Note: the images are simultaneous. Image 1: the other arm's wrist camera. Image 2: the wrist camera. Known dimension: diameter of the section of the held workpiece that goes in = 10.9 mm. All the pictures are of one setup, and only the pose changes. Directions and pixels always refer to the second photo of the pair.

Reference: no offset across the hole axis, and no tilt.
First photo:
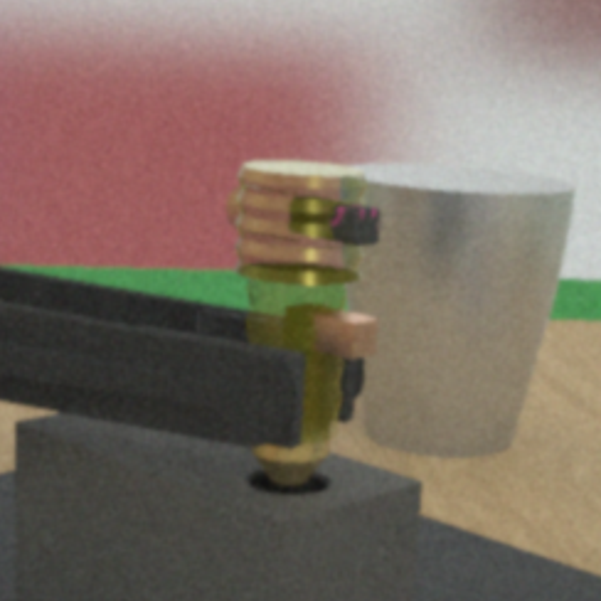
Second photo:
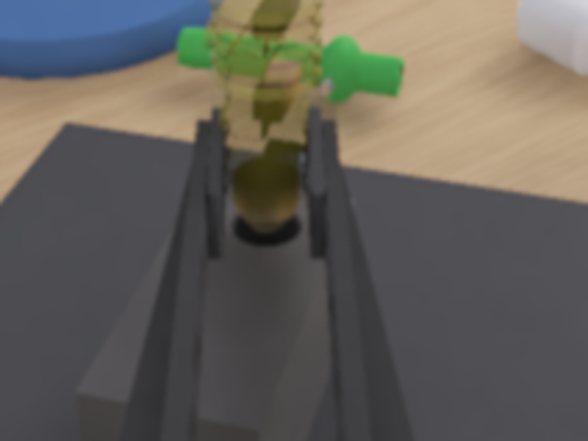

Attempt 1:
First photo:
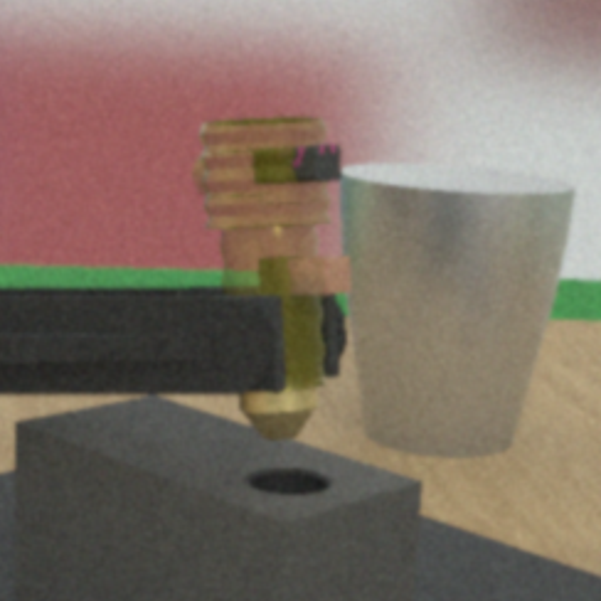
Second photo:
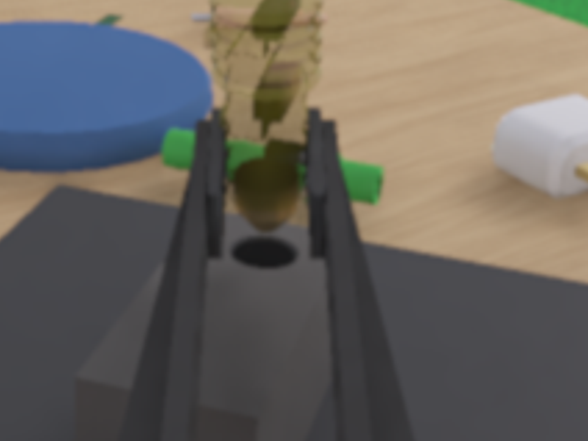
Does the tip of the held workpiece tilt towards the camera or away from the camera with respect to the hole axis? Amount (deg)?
Away, 9°
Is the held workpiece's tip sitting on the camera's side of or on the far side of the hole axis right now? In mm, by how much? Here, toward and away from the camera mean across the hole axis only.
Camera's side, 1.6 mm
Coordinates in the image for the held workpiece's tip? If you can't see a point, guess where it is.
(266, 224)
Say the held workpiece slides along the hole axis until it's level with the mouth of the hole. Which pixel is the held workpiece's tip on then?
(264, 256)
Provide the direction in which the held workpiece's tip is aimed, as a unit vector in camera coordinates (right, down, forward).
[0.00, 0.85, 0.53]
